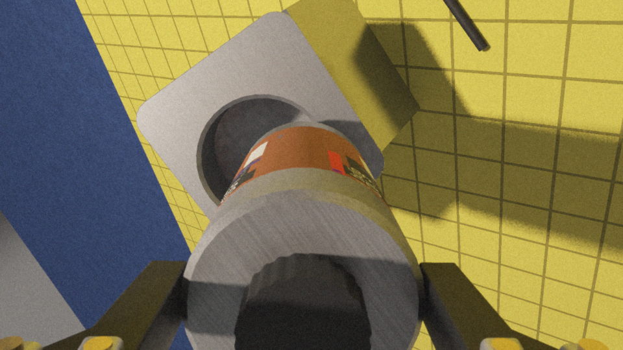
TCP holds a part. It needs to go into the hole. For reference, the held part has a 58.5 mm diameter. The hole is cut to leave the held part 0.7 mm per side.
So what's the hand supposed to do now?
Move the part 19.4 mm to the left and 8.3 mm toward the top of the picture. Then push it straight in.
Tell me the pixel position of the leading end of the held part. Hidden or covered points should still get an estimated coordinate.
(304, 183)
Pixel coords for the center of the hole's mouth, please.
(263, 161)
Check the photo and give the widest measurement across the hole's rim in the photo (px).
126 px
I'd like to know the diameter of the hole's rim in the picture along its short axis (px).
121 px
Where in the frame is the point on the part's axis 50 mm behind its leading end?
(303, 219)
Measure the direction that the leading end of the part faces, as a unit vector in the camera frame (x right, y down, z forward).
[-0.01, -0.24, 0.97]
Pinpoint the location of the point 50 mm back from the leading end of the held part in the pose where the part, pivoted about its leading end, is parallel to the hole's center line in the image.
(303, 219)
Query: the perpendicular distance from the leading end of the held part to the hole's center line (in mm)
21.1 mm
